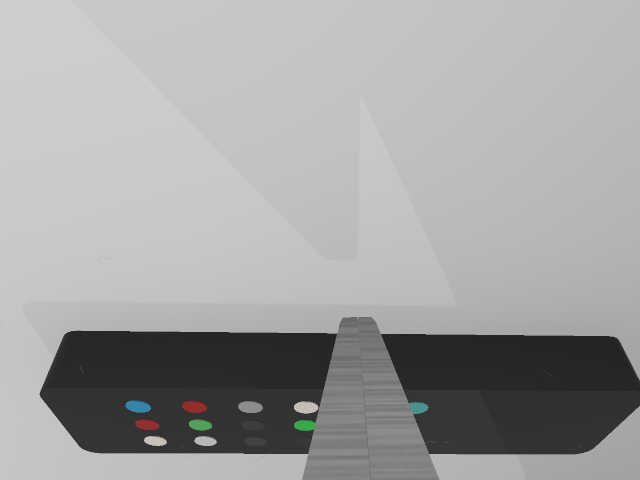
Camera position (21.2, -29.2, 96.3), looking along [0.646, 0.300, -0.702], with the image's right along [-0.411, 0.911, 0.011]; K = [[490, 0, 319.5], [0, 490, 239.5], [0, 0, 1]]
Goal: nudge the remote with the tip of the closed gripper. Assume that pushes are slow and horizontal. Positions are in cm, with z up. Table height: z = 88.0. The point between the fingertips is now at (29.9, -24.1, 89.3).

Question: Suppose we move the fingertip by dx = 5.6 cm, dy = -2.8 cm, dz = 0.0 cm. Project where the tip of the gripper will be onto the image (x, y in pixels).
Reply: (191, 399)

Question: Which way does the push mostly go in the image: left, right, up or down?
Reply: left

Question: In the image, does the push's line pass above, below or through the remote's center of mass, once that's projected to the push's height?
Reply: Above it

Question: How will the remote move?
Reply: It slides, and turns counterclockwise by about 10° (seen from above).

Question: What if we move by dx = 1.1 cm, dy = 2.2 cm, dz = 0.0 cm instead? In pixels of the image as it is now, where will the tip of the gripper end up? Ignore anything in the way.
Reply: (409, 361)
